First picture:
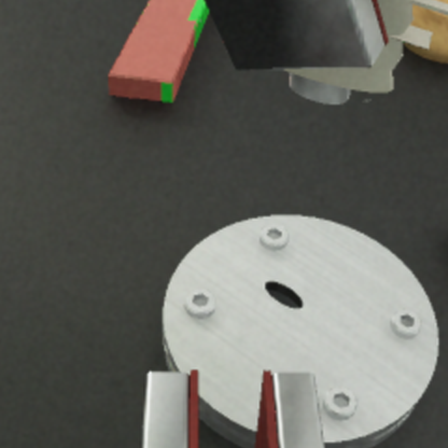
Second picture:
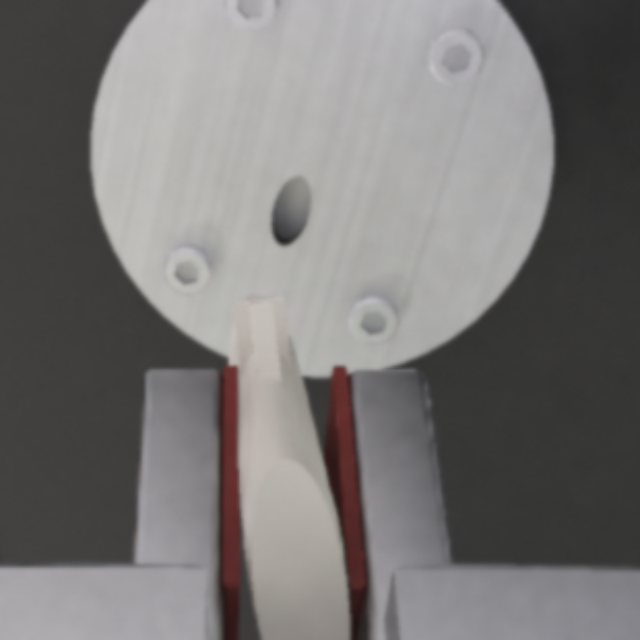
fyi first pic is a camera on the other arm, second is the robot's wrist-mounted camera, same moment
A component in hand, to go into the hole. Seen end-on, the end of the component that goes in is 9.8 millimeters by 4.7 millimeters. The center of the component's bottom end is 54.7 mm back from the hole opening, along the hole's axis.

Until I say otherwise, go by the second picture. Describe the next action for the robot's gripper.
Tilt the component's back end 9° left and 5° away from the camera, pivoting on its tip. Turn it 21° clockwise, as seen from its back end. Move the component 2.2 mm left. Then slide it straight in.
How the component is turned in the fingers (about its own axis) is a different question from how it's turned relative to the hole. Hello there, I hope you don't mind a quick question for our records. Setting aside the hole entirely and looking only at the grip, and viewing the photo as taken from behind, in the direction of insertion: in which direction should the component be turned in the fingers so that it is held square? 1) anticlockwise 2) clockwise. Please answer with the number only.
2
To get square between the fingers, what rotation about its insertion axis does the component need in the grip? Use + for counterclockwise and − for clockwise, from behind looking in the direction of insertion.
-7°
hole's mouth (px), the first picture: [284, 294]
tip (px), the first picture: [318, 92]
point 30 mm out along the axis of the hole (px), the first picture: [304, 195]
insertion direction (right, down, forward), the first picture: [-0.02, 0.52, 0.85]
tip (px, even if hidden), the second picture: [264, 387]
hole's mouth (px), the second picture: [291, 211]
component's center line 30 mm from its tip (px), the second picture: [292, 547]
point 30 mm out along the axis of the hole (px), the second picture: [268, 289]
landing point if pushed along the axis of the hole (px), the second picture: [306, 216]
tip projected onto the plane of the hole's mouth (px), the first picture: [277, 300]
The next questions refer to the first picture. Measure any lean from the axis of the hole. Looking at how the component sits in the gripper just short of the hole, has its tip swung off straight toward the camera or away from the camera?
Its tip has swung 10° away from the camera.
